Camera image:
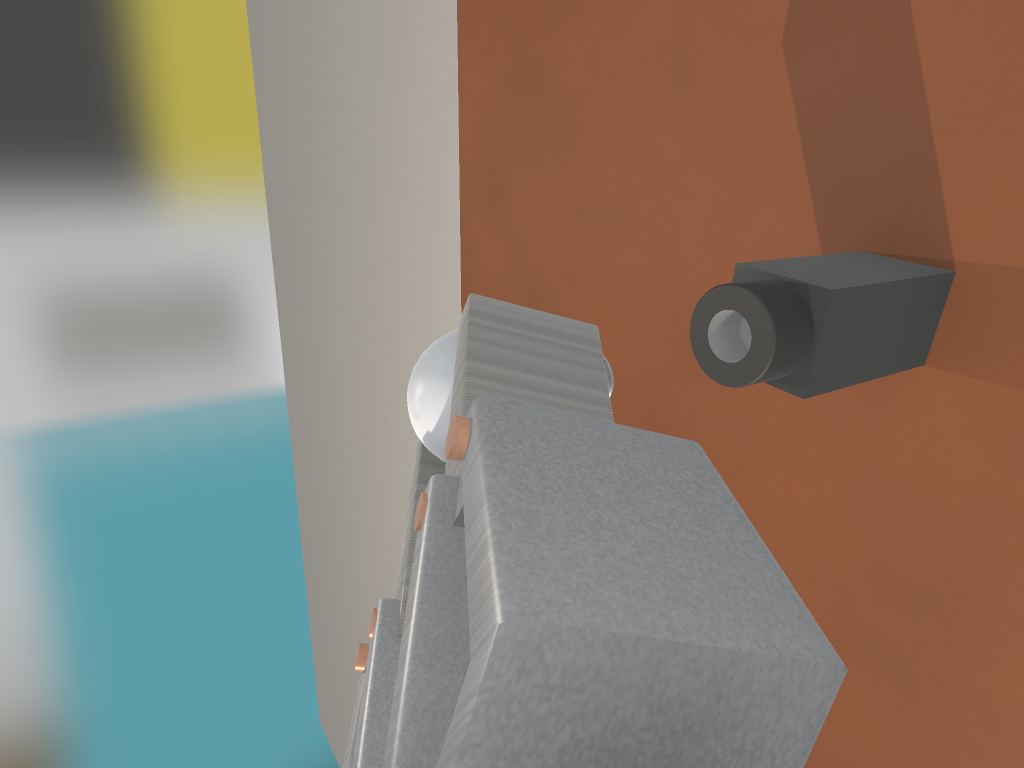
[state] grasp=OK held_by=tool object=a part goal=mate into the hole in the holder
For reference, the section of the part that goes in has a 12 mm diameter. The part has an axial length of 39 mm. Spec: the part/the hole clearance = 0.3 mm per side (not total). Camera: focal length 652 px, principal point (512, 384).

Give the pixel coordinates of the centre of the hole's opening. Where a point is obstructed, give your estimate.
(728, 336)
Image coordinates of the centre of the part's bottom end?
(594, 378)
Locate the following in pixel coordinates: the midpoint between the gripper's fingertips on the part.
(499, 385)
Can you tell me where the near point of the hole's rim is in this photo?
(750, 331)
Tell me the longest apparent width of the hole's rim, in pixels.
53 px
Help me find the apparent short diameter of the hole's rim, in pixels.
43 px
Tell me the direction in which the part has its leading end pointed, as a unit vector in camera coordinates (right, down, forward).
[0.81, -0.13, 0.57]
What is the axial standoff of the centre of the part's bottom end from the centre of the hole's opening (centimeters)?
4.40 cm
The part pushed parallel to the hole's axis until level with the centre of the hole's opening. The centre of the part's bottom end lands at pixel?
(740, 348)
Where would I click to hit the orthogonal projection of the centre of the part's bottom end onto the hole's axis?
(583, 363)
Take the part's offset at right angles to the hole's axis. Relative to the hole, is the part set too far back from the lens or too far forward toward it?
Too far forward toward the lens, 2.6 mm.
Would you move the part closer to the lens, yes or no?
No
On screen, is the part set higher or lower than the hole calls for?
lower
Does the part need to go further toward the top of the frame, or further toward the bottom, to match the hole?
Further toward the top
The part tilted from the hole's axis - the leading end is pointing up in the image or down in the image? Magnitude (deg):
down, 1°
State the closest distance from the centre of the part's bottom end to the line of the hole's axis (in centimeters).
0.43 cm
